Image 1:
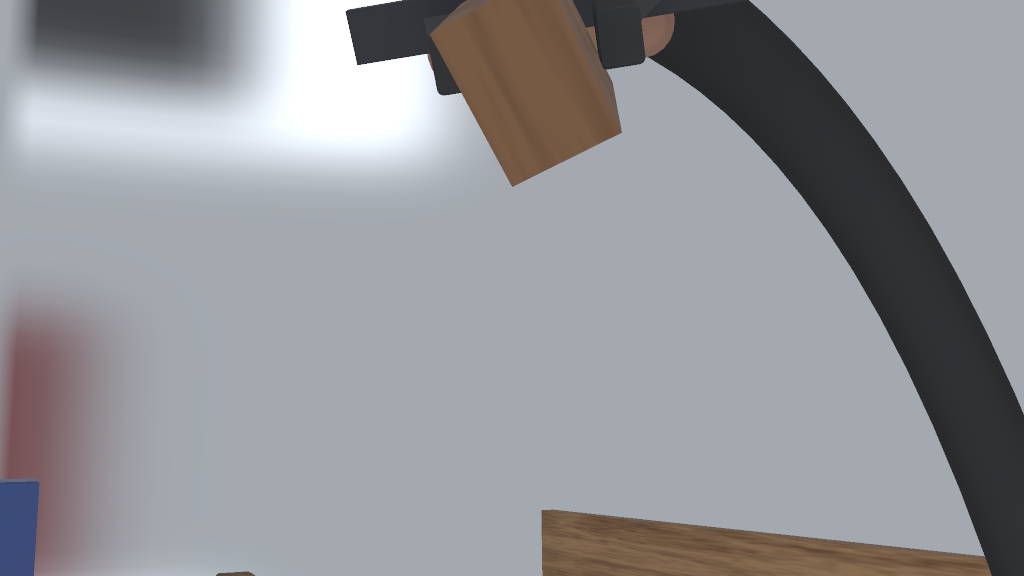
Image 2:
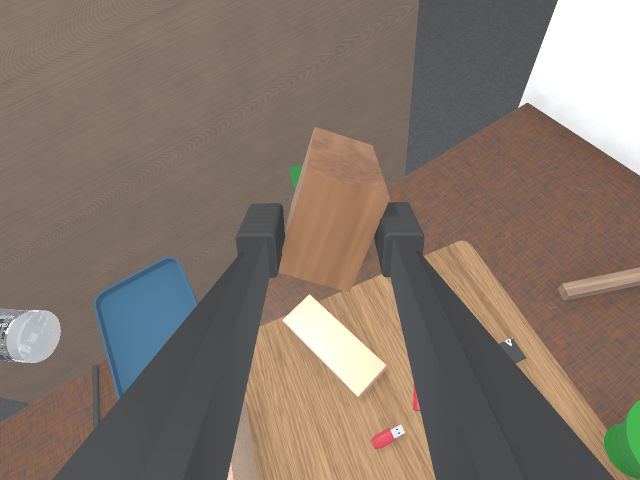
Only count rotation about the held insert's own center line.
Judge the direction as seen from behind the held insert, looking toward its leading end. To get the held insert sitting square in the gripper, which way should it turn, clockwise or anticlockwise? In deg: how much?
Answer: 18.3° anticlockwise
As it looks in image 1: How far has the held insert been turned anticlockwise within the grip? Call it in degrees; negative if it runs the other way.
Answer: 18.3
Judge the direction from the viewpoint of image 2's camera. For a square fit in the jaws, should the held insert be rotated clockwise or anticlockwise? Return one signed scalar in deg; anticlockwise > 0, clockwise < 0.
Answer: 18.3
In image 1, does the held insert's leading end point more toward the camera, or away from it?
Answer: toward
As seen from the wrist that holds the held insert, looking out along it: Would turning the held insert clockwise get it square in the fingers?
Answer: no
